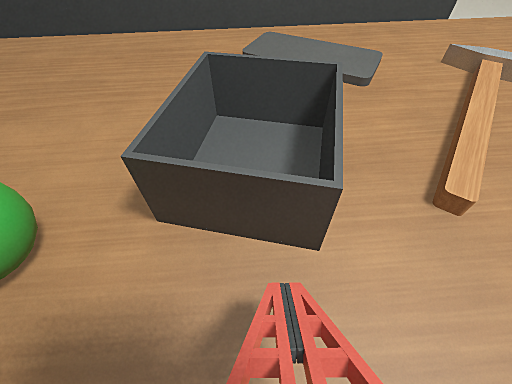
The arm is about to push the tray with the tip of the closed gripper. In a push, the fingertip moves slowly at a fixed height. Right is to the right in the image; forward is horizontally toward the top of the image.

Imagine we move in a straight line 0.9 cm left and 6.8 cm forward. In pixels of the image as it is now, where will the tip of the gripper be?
(260, 166)

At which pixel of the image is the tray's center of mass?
(254, 145)

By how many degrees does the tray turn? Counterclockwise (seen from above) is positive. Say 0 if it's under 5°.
0

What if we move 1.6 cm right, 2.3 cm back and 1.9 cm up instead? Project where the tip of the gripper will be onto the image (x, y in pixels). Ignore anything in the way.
(351, 345)

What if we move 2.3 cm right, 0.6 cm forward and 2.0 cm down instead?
(329, 290)
